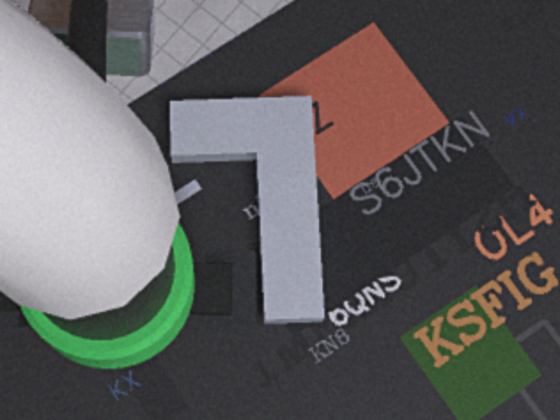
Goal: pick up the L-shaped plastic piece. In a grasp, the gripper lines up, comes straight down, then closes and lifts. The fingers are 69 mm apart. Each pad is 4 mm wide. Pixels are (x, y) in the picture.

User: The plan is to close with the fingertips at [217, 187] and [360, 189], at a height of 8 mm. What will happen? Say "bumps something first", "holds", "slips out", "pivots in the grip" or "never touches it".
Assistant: holds
